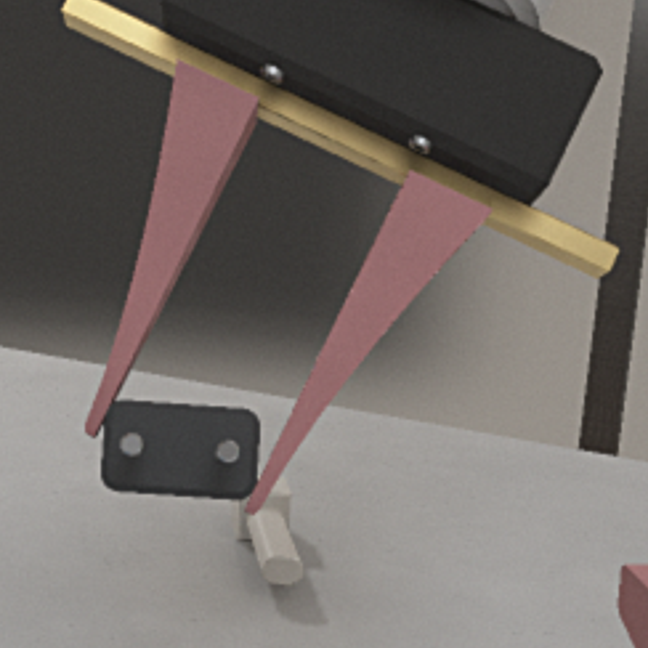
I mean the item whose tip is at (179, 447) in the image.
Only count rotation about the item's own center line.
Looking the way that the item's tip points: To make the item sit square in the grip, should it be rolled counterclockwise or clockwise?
counterclockwise
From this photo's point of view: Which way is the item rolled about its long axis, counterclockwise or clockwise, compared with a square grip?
counterclockwise
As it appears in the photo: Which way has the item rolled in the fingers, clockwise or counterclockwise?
counterclockwise
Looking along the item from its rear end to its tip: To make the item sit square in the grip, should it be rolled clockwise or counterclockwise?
counterclockwise
